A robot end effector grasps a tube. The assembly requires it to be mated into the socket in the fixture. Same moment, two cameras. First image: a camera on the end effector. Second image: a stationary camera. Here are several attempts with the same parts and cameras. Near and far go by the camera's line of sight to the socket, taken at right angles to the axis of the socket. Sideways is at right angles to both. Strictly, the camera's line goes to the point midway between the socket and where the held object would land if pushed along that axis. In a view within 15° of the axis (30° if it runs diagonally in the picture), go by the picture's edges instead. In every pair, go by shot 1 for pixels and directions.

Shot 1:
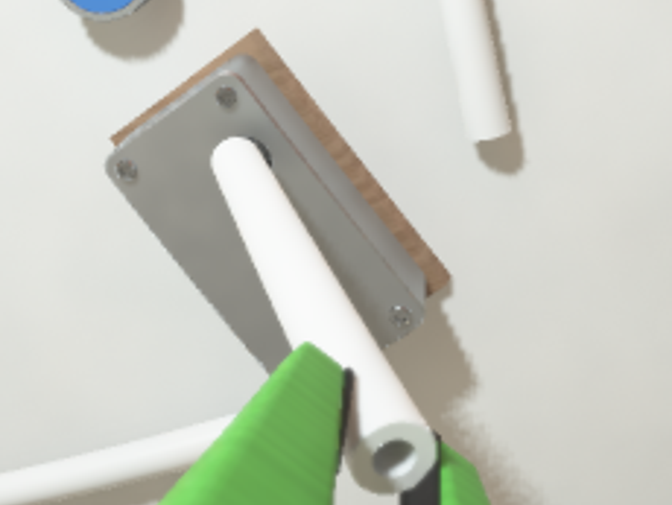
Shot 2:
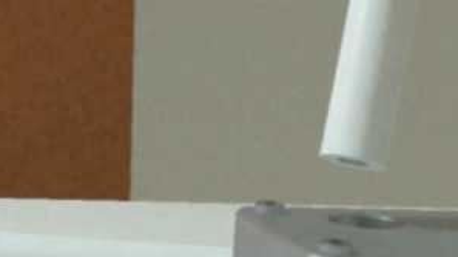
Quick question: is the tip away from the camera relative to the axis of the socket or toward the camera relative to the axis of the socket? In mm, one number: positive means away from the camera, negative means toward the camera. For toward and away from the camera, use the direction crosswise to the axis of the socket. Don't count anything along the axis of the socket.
-2.7

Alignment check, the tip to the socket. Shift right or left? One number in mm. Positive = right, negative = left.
1.8

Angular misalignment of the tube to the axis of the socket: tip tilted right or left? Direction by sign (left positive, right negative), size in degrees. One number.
16

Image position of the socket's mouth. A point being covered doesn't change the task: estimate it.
(244, 163)

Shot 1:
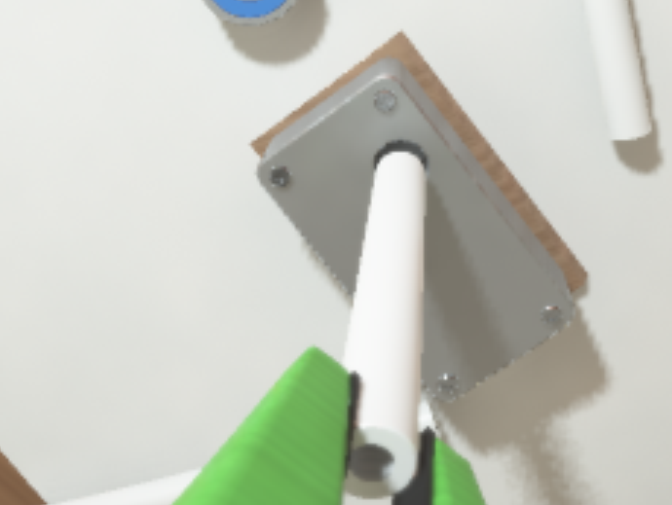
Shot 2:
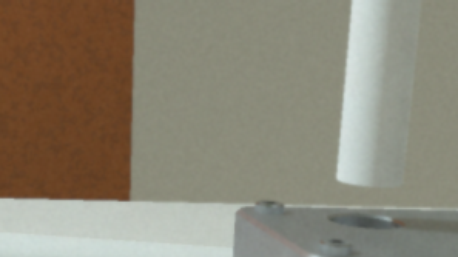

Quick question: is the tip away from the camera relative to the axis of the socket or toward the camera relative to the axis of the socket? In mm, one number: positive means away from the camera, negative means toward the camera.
0.0

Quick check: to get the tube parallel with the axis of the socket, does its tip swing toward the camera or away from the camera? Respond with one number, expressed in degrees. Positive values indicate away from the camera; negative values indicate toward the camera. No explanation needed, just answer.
0

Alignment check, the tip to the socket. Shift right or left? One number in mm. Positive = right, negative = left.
0.0

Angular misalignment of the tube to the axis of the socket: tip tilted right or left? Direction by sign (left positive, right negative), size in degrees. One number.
0

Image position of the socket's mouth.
(401, 167)
